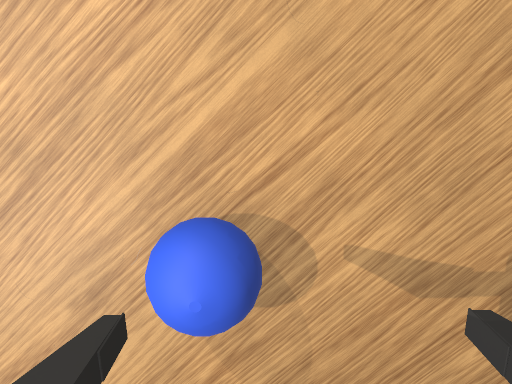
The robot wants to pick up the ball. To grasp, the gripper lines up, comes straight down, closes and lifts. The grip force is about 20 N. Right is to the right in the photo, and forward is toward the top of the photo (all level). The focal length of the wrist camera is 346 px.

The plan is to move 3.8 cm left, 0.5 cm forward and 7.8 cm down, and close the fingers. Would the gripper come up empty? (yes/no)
yes
